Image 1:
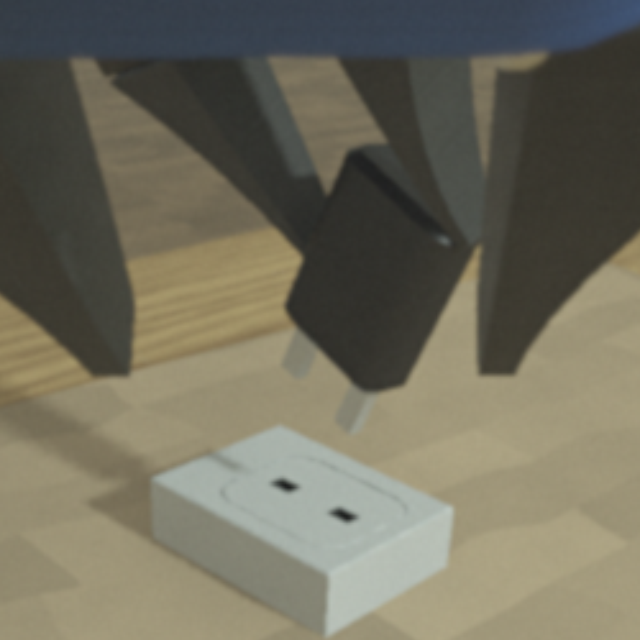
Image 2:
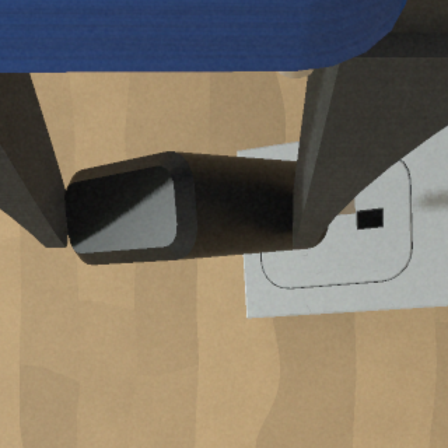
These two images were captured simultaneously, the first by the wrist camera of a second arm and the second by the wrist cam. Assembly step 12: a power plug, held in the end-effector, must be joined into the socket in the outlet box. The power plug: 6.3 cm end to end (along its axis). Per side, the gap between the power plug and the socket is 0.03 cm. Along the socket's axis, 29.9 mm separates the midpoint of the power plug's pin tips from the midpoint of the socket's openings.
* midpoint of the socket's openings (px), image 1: (313, 499)
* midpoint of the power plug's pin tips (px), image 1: (319, 399)
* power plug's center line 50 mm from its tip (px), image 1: (396, 233)
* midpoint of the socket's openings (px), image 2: (332, 223)
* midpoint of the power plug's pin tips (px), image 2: (307, 210)
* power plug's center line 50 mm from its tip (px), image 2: (166, 212)
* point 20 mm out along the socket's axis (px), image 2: (317, 215)
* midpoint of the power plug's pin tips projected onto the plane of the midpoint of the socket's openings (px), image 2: (331, 223)
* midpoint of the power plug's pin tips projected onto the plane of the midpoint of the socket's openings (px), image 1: (314, 500)

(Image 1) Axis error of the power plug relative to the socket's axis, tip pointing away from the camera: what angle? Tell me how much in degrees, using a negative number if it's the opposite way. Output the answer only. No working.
10.8

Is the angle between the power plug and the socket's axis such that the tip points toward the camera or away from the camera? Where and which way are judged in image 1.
away

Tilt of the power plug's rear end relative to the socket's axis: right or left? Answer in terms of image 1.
right

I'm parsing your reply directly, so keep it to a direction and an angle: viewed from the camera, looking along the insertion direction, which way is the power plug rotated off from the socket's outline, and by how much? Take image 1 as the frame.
clockwise 2.6°

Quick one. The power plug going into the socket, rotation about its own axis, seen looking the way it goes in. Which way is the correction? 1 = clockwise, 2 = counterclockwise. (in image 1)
2
